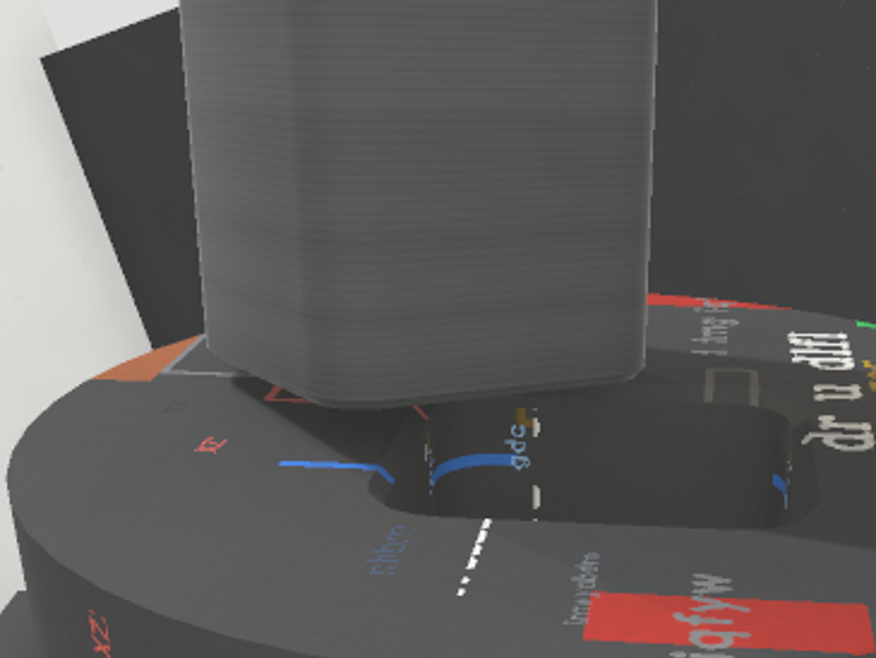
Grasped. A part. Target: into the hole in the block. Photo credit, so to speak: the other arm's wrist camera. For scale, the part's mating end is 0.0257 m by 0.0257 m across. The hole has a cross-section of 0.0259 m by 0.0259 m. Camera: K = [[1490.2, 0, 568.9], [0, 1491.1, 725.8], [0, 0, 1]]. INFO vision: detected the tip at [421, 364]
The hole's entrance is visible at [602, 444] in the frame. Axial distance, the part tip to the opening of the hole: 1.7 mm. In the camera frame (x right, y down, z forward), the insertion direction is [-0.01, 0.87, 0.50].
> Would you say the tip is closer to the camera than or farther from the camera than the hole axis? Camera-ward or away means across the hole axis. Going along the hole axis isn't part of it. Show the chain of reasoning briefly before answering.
Tip at [421, 364], hole at [602, 444]
Gap along the axis ≈ 1.7 mm
Pushed straight in, it lands at [422, 387]
Its miss has a component of 56.8 px farther from the camera
Scale that way ≈ 4.53 px/mm
Offset = 56.8 / 4.53 = 12.5 mm
=> farther
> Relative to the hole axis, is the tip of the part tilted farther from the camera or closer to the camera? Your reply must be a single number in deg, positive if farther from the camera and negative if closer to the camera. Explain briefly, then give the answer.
Tip at [421, 364]
20 mm back along its center line: [414, 64]
If it were straight, that would be at [410, 66]
The difference has a component of 3.8 px farther from the camera
At about 1.89 px/mm, that's 3.8 / 1.89 = 2.0 mm
Its back end leans asin(2.0 / 20) = 6° that way, so its tip points closer to the camera
=> -6
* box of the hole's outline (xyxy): [371, 379, 807, 526]
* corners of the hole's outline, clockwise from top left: [441, 379], [790, 392], [807, 526], [371, 507]
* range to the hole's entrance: 10.1 cm
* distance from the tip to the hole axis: 17.7 mm
